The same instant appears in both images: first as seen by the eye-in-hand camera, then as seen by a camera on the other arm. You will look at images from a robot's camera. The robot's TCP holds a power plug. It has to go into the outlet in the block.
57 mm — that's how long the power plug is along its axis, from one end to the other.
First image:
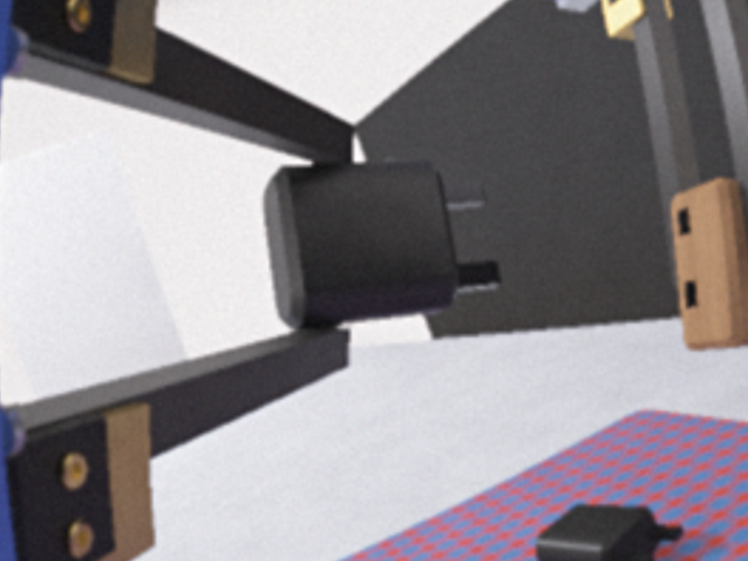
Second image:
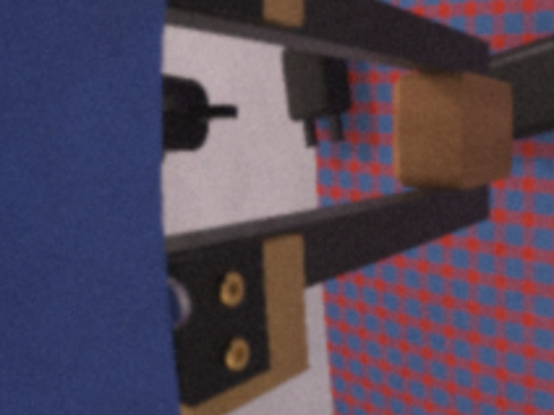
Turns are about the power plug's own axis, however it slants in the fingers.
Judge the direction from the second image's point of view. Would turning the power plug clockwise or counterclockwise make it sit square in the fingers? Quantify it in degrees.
counterclockwise, 15°
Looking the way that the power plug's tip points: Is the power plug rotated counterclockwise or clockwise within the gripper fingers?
counterclockwise
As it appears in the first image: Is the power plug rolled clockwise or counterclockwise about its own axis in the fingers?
counterclockwise
